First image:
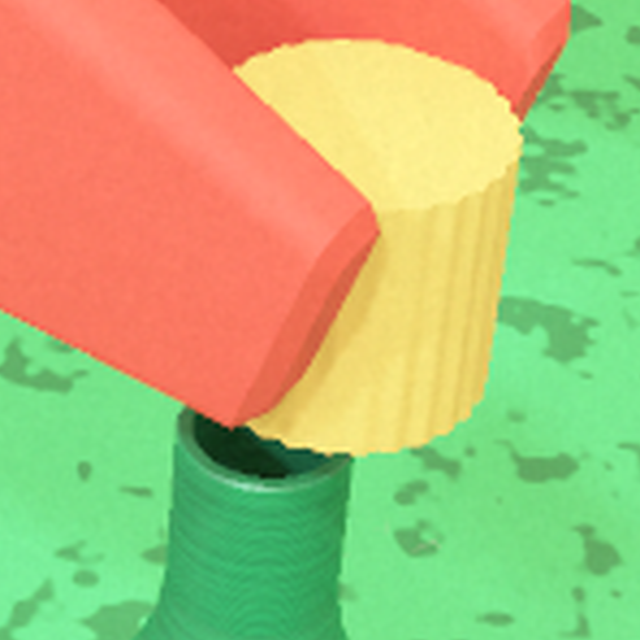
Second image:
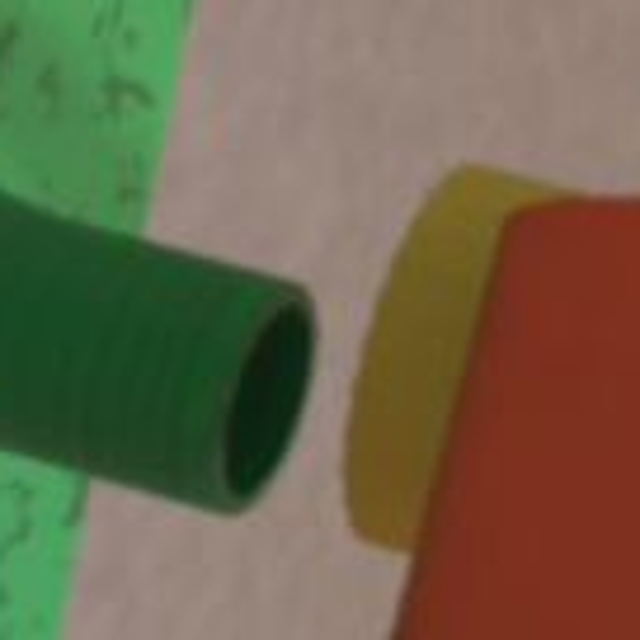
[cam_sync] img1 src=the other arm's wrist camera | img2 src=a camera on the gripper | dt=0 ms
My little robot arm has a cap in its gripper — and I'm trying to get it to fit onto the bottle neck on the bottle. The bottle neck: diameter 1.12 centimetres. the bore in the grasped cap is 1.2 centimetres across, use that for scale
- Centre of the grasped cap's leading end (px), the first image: (338, 359)
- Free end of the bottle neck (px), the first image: (265, 430)
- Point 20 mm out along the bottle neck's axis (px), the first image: (290, 158)
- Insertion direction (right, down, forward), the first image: [-0.04, 0.81, 0.58]
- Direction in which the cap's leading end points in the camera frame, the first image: [-0.04, 0.81, 0.58]
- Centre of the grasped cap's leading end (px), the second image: (423, 353)
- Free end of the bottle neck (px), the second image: (269, 401)
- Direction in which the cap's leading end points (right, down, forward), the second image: [-0.96, -0.27, 0.12]
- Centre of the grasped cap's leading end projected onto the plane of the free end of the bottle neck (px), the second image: (294, 317)
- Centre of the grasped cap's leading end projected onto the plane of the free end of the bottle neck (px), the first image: (329, 441)

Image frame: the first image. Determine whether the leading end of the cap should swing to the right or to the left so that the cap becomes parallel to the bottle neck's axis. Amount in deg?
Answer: 0°
